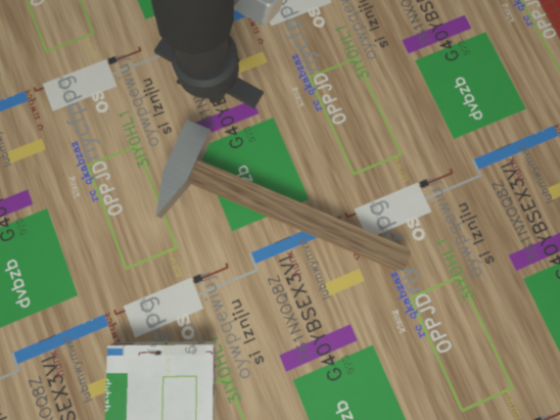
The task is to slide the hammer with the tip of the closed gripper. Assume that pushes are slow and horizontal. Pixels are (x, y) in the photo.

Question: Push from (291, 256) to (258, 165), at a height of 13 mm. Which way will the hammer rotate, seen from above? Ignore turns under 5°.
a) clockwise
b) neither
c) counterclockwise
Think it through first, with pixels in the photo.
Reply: In the photo, it goes mostly up.
The center of mass is at (198, 170).
The push's line passes right of the center of mass.
Pushing up, right of the center of mass, turns it counterclockwise.
Answer: c
